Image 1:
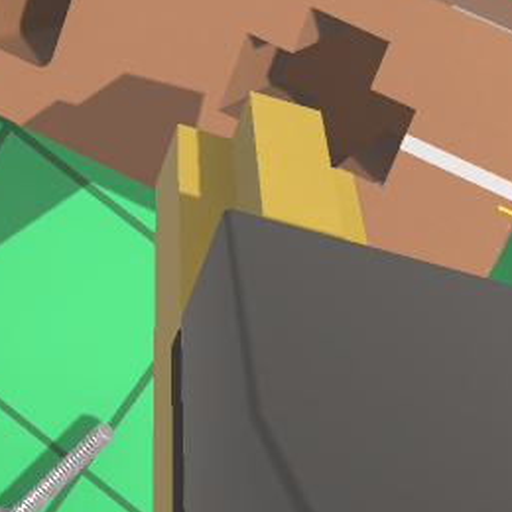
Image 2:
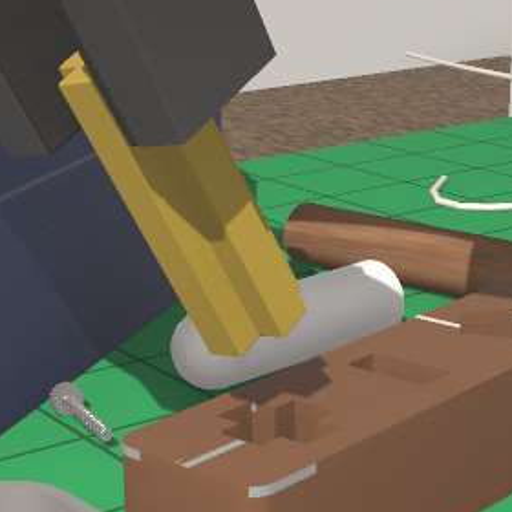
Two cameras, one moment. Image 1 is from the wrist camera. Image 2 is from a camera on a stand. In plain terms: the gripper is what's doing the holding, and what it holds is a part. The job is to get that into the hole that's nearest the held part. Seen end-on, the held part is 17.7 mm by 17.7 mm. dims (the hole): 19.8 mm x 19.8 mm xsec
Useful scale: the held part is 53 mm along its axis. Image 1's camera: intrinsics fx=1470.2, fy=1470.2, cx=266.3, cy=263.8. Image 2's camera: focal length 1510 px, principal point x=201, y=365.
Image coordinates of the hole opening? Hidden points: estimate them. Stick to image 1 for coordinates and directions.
x=315, y=110
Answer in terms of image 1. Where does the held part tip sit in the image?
x=254, y=176
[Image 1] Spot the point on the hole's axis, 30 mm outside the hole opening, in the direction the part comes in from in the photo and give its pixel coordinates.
x=225, y=164
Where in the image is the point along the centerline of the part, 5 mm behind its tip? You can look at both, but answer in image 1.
x=256, y=203
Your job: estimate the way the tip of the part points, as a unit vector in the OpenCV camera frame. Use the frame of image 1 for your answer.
[-0.06, -0.56, 0.83]
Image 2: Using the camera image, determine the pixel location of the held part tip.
x=257, y=323
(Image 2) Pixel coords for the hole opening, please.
x=277, y=422
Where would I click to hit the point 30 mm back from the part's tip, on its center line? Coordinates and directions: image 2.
x=177, y=175
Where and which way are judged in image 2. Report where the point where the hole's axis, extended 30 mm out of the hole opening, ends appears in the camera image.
x=276, y=249
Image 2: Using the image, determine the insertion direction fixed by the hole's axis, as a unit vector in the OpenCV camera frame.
[0.03, 0.94, 0.34]
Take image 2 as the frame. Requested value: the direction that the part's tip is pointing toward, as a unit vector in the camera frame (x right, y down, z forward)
[0.44, 0.76, 0.48]
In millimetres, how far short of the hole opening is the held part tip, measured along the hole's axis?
16.6 mm
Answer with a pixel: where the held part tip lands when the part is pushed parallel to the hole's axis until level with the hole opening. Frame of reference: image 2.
x=258, y=416
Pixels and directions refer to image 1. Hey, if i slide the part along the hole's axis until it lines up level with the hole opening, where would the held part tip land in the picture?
x=300, y=145
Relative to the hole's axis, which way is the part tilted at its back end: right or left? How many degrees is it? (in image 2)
left, 24 degrees
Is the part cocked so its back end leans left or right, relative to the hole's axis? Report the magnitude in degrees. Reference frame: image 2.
left, 24 degrees
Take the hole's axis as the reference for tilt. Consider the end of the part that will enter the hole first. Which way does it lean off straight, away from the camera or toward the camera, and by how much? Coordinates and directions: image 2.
Away from the camera, 13°
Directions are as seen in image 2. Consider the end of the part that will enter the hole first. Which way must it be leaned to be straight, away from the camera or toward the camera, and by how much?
Toward the camera, 13°
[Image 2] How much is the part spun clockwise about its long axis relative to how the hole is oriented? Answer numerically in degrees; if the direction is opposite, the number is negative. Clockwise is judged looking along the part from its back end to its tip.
0
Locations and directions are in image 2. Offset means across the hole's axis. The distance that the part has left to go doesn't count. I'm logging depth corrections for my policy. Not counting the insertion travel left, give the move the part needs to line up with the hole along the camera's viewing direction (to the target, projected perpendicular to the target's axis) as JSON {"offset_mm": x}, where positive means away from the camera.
{"offset_mm": -2.8}
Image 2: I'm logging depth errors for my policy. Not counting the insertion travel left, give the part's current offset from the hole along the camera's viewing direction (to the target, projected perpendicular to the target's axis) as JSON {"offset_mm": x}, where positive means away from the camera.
{"offset_mm": 2.8}
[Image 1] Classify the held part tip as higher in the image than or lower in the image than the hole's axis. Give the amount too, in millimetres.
lower, 3.9 mm
